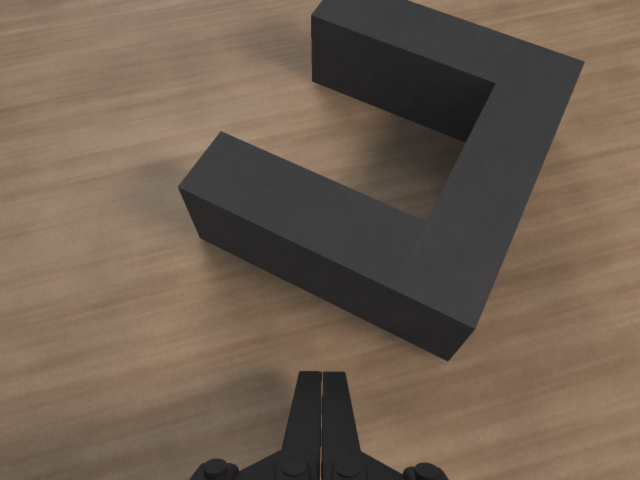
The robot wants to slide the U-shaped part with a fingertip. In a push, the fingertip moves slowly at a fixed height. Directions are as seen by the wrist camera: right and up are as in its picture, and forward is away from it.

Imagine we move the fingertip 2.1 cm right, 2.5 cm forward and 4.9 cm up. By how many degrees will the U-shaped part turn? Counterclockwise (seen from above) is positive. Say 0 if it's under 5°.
0

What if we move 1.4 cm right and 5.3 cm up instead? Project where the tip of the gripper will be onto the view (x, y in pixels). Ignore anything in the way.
(372, 221)

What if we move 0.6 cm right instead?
(341, 408)

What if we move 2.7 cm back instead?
(322, 445)
